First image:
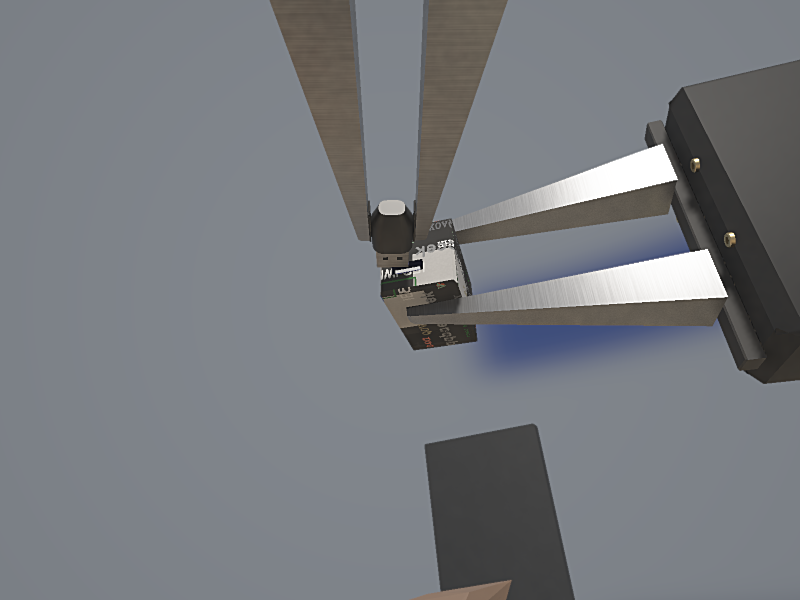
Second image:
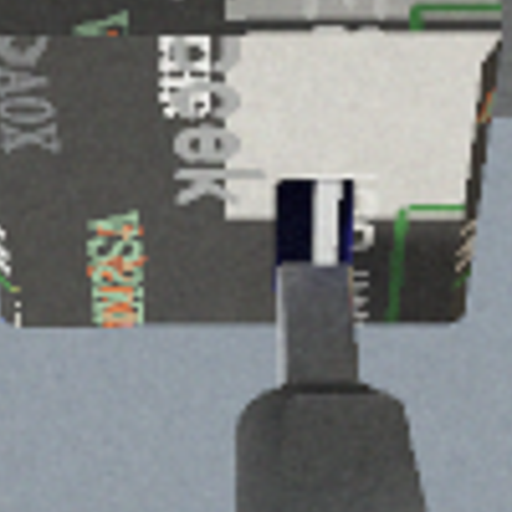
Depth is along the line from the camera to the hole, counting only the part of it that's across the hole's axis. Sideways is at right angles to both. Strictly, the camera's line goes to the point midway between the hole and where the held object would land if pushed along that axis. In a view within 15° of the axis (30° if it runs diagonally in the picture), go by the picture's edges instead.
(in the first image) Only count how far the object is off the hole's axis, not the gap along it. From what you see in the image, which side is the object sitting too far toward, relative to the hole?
The left

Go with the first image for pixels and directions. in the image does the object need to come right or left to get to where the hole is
right

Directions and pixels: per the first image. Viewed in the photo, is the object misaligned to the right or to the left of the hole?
Left

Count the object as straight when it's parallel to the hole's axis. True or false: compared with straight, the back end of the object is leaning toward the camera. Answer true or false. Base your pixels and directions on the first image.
true

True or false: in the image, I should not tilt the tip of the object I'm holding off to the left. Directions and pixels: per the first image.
True
